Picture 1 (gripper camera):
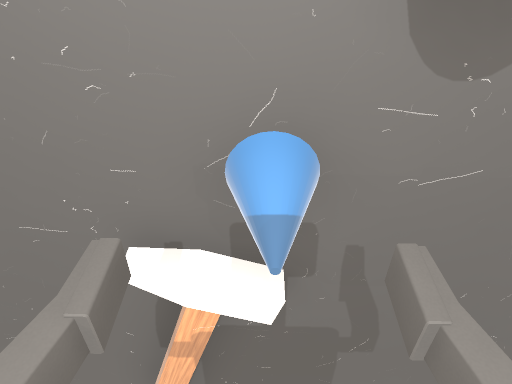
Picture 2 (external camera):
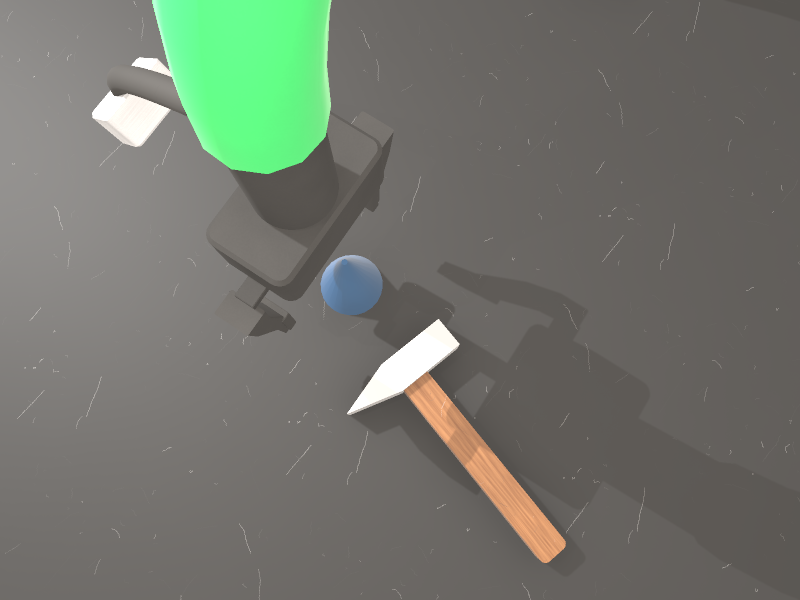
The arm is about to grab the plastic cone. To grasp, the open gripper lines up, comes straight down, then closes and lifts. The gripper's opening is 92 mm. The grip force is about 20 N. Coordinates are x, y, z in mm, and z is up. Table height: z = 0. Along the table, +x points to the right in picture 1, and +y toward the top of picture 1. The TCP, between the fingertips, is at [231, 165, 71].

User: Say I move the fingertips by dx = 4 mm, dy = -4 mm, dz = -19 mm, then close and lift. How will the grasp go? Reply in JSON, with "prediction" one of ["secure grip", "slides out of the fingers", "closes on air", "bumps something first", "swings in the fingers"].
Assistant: {"prediction": "secure grip"}
